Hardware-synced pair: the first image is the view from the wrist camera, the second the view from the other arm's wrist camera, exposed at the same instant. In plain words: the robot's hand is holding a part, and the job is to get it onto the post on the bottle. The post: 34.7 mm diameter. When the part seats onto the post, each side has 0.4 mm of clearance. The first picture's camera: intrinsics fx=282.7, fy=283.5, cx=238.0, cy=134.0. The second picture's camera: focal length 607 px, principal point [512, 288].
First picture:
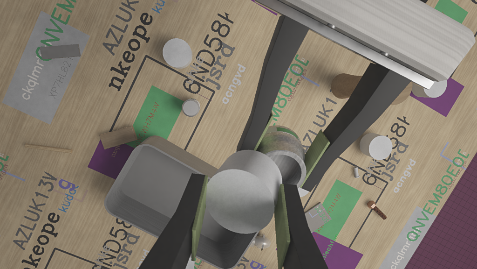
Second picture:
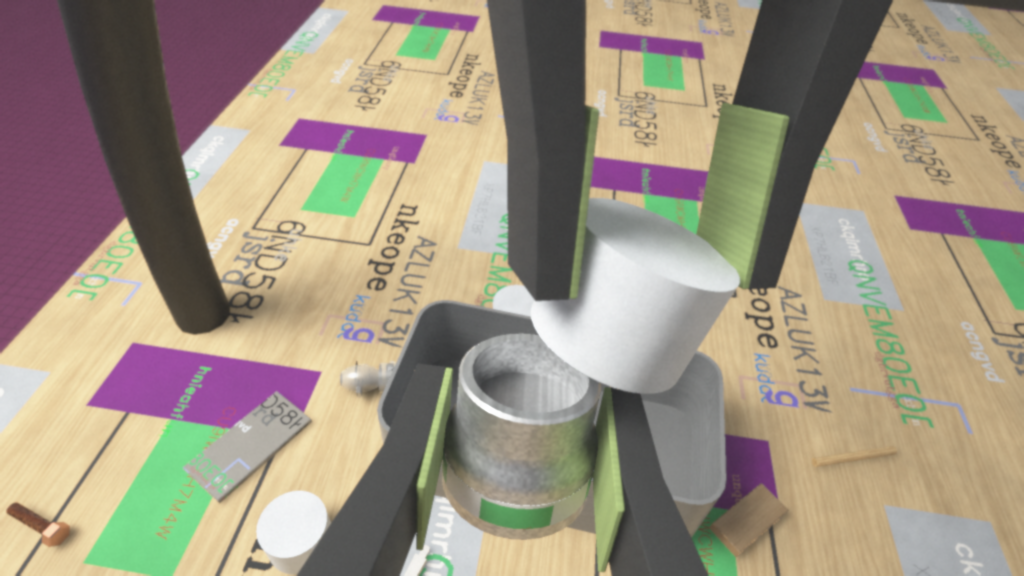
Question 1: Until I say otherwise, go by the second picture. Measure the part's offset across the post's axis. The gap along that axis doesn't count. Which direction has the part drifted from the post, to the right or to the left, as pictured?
It has drifted to the right.
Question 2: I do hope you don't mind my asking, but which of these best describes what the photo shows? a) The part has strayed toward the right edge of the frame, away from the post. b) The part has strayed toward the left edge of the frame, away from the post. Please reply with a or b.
a
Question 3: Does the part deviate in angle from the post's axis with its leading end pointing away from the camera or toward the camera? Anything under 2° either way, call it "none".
Toward
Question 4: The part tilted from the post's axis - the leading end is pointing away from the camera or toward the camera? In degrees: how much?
Toward, 3°
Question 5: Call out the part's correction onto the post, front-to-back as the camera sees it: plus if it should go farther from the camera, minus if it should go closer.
-9.6 mm
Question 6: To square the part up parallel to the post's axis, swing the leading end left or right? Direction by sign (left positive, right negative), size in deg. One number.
-14
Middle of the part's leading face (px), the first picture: [250, 178]
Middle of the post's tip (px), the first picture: [279, 173]
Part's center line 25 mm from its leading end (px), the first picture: [240, 199]
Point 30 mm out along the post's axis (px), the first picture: [284, 202]
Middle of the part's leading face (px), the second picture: [605, 338]
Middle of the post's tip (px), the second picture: [530, 372]
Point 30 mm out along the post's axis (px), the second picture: [546, 263]
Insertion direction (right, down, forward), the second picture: [-0.10, 0.86, 0.50]
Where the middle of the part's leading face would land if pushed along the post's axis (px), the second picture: [599, 362]
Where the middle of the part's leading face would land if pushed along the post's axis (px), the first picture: [250, 172]
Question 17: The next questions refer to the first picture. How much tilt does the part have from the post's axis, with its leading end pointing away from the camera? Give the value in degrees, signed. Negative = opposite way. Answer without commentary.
6
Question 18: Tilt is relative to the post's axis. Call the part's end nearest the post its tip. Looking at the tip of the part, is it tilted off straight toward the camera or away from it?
Away
